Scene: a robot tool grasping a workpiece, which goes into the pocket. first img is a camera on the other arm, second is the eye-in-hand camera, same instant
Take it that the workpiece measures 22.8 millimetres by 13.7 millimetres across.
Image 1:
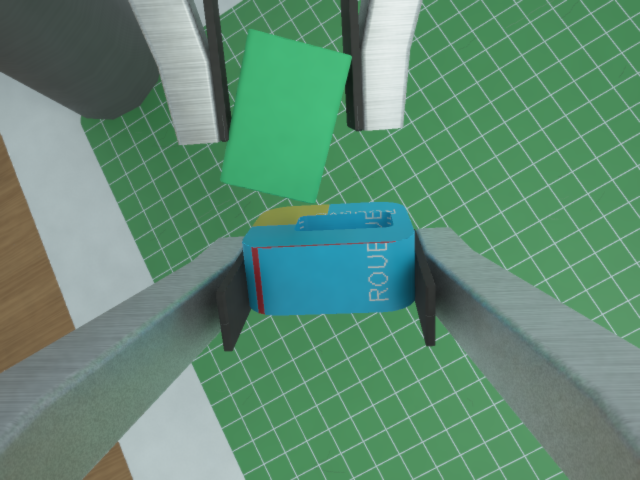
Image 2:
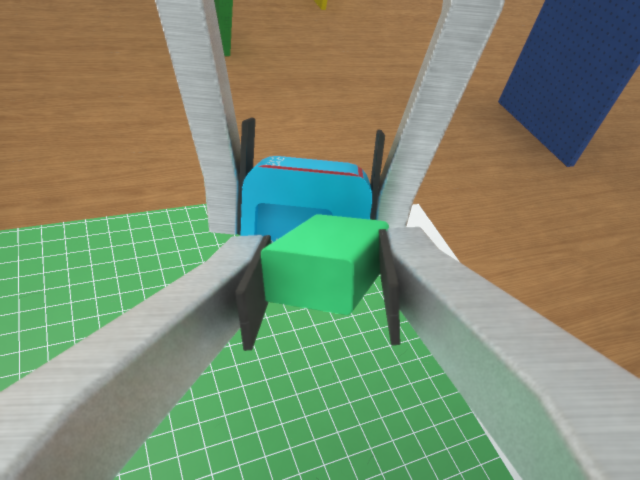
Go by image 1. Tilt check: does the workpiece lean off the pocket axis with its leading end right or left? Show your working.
Leading end at [269, 187]
30 mm back along its center line: [297, 60]
If it were straight, that would be at [256, 56]
The difference has a component of 40.6 px right
At about 4.44 px/mm, that's 40.6 / 4.44 = 9.1 mm
Its tail end leans asin(9.1 / 30) = 18° that way, so its leading end points left
Answer: left

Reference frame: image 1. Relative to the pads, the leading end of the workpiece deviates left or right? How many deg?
left, 18 degrees

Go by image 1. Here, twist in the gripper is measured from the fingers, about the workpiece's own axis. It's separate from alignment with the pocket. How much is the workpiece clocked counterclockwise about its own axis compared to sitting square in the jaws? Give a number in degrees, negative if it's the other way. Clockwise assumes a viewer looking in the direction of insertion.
-5

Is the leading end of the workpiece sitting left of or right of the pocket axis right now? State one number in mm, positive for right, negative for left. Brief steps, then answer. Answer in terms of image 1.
Leading end at [269, 187], pocket at [343, 221]
Gap along the axis ≈ 9.8 mm
Pushed straight in, it lands at [273, 226]
Its miss has a component of 70.6 px left
Scale that way ≈ 4.02 px/mm
Offset = 70.6 / 4.02 = 17.6 mm
Answer: -17.6

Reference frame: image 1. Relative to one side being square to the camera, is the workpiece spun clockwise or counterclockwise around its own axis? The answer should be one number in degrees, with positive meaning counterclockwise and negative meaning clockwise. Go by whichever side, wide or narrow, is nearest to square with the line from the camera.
-2

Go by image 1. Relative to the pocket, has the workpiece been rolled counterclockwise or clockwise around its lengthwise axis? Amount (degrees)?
counterclockwise, 5 degrees

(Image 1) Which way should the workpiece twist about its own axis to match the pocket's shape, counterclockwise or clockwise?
clockwise

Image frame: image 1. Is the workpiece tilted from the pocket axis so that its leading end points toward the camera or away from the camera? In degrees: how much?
away, 2 degrees

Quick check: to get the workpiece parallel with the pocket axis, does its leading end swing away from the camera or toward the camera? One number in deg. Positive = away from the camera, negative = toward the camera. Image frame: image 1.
-2
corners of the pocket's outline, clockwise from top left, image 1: [299, 216], [390, 211], [394, 226], [292, 231]
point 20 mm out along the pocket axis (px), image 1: [339, 139]
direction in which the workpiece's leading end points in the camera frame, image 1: [-0.24, 0.92, 0.30]
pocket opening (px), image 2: [292, 229]
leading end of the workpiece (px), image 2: [349, 240]
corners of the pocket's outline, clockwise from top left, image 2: [255, 202], [333, 209], [329, 255], [253, 247]
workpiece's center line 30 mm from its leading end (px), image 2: [311, 276]
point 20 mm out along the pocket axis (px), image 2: [285, 251]
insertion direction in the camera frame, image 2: [0.05, -0.32, 0.95]
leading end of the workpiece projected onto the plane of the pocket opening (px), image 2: [349, 229]

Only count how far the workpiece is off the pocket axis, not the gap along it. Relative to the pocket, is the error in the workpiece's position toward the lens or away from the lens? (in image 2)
Toward the lens

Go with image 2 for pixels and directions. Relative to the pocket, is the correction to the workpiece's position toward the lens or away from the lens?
Away from the lens

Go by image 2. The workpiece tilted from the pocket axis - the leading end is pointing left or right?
right

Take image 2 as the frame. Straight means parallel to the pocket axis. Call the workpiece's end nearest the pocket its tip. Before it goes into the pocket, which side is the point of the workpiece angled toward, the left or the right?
It's angled toward the right.
